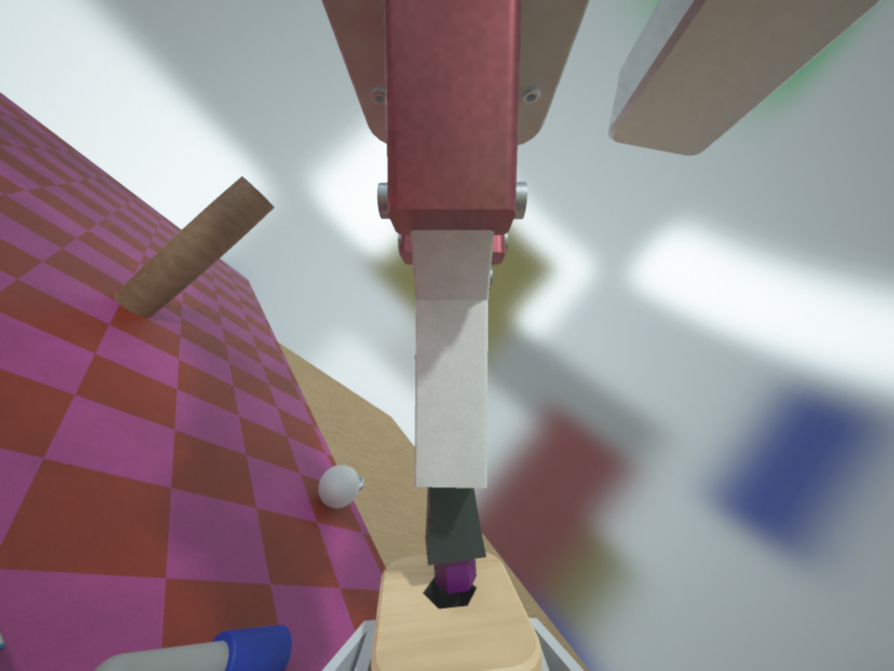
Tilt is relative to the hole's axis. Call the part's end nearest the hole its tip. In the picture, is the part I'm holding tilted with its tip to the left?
No
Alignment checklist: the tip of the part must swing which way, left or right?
left
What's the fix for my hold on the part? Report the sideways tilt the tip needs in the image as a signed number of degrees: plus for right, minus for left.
-3°
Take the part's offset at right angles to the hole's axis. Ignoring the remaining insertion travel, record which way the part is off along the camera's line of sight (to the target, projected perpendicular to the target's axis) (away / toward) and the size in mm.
Away, 2 mm
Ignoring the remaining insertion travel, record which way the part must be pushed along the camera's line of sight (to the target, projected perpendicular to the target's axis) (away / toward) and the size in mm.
Toward, 2 mm
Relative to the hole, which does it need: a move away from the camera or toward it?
toward
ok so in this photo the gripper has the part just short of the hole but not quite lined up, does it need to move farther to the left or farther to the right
farther to the left
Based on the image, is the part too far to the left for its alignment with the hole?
No
